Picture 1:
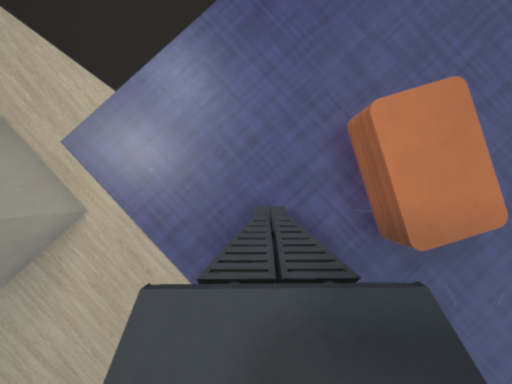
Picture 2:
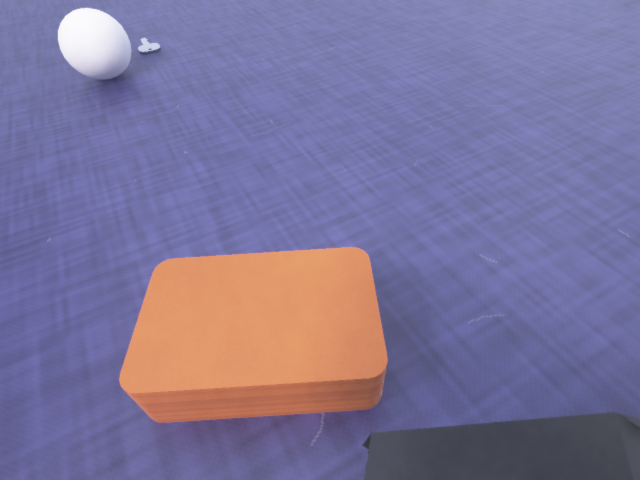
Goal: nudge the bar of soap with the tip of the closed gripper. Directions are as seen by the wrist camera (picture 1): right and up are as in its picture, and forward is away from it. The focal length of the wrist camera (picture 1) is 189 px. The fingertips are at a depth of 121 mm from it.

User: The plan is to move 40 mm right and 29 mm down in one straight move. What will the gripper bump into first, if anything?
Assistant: Nothing

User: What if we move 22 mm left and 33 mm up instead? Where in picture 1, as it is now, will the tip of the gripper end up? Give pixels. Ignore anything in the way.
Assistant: (235, 158)

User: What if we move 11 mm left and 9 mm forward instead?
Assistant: (252, 208)

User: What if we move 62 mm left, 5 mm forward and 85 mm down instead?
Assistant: (176, 336)
